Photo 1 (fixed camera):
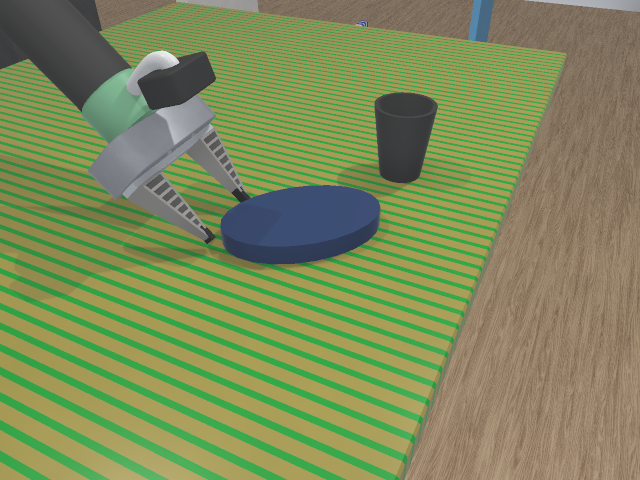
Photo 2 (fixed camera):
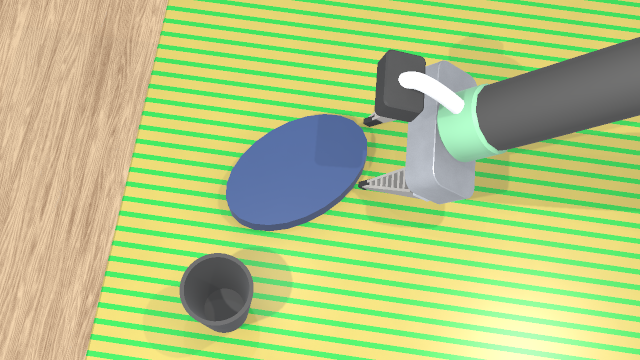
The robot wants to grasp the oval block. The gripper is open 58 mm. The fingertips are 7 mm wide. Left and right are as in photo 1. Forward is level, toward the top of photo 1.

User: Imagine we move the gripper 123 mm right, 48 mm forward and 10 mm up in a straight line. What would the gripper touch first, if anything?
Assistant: The oval block
